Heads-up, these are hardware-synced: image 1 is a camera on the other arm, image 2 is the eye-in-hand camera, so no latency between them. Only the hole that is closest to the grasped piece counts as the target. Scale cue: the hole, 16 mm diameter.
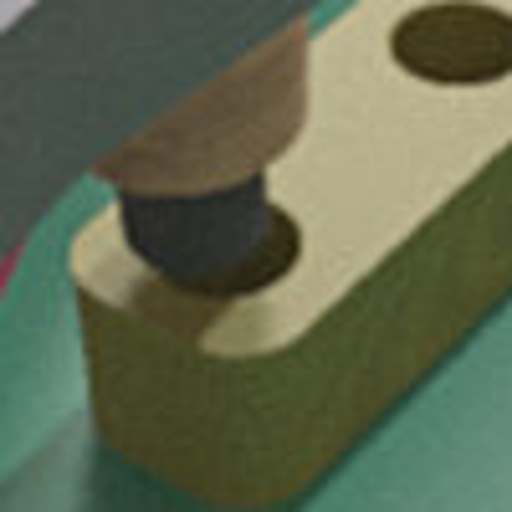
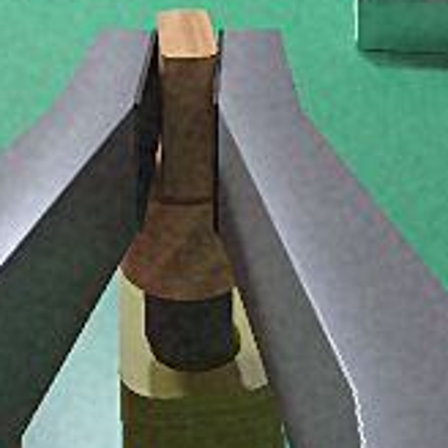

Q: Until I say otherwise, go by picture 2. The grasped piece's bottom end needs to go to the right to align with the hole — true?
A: yes
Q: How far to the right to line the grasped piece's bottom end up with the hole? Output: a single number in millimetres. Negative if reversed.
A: 1.2
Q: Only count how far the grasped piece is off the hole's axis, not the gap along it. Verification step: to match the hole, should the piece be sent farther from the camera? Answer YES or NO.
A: YES
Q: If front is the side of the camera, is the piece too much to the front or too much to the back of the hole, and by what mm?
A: Too much to the front, 3.1 mm.
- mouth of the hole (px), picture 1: (224, 244)
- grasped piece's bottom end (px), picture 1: (194, 227)
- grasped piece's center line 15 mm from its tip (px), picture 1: (186, 111)
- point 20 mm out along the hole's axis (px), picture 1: (215, 91)
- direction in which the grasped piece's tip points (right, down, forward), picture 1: [0.02, 0.69, 0.73]
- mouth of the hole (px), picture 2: (196, 340)
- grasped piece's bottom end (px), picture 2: (189, 332)
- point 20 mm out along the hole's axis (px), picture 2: (195, 236)
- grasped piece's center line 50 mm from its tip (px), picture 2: (185, 58)
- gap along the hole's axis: 3.7 mm
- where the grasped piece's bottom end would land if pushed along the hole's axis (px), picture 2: (189, 351)
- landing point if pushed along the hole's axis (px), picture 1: (196, 254)
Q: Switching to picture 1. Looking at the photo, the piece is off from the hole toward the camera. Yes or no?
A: Yes
